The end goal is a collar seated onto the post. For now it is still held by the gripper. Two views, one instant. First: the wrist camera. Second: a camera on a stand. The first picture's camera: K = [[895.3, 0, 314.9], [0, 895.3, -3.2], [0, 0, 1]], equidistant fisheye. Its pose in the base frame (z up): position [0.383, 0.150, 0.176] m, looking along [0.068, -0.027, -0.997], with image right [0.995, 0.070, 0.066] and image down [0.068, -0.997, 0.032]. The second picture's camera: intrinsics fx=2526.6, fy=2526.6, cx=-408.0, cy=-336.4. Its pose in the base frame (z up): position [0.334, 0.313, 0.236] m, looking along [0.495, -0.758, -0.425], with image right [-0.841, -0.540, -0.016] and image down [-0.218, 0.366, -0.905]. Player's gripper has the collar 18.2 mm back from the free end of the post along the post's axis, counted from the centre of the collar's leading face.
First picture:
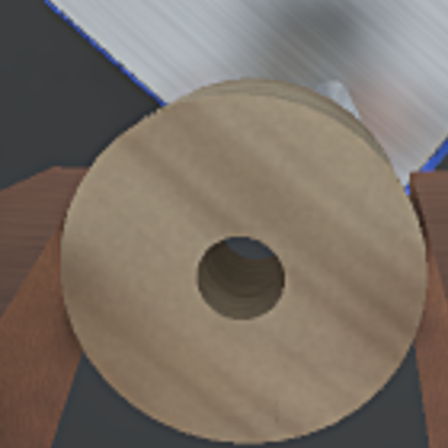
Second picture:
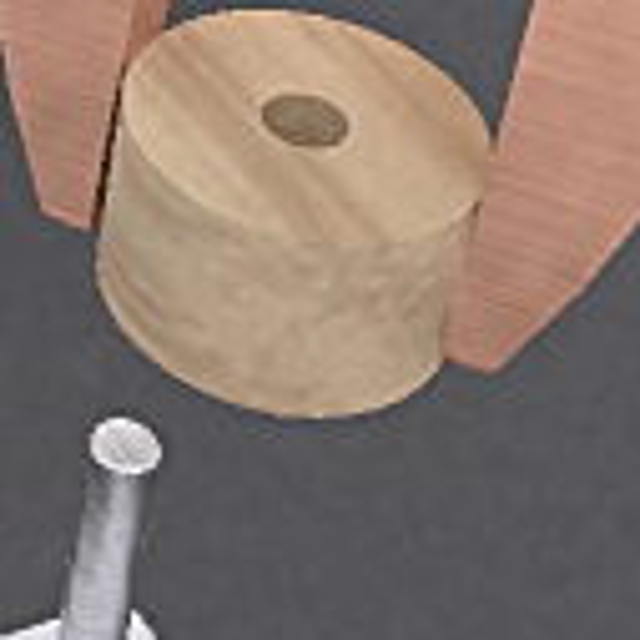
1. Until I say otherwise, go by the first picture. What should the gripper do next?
Move the collar 9.4 mm right and 7.4 mm up in the image. Then guide it straight on.
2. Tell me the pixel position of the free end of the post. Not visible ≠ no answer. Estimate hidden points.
[339, 137]
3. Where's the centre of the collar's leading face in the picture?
[255, 225]
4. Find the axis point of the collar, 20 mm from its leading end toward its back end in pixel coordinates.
[240, 278]
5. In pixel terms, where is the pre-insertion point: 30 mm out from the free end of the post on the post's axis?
[347, 178]
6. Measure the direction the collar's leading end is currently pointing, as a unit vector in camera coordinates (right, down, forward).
[0.00, 0.02, 1.00]
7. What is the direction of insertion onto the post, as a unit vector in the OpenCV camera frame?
[0.00, 0.02, 1.00]
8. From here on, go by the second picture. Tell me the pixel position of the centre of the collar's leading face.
[271, 289]
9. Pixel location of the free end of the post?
[125, 442]
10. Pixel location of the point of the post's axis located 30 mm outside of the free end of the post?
[164, 205]
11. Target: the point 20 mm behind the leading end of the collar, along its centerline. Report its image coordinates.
[304, 122]
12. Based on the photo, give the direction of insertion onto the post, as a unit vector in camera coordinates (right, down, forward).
[-0.02, 0.87, 0.50]
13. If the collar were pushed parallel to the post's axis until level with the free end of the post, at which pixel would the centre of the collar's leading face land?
[243, 429]
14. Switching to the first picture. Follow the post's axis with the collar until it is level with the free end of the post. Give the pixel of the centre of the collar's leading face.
[265, 193]
